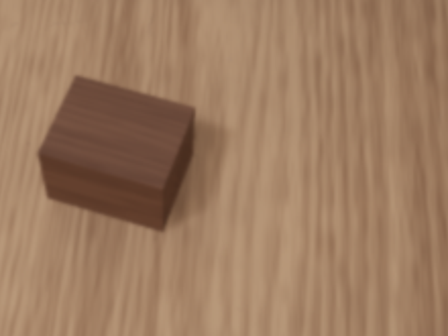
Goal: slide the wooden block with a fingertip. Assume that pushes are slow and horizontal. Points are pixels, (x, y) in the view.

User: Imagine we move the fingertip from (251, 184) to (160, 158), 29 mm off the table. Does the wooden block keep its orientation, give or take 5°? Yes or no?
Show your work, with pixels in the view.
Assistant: In the view, it goes mostly left.
The center of mass is at (119, 153). Projected to the push's height, it's at (118, 146).
The push's line passes through the center of mass.
Pushing left, through the center of mass, slides it with almost no turn.
Answer: Yes
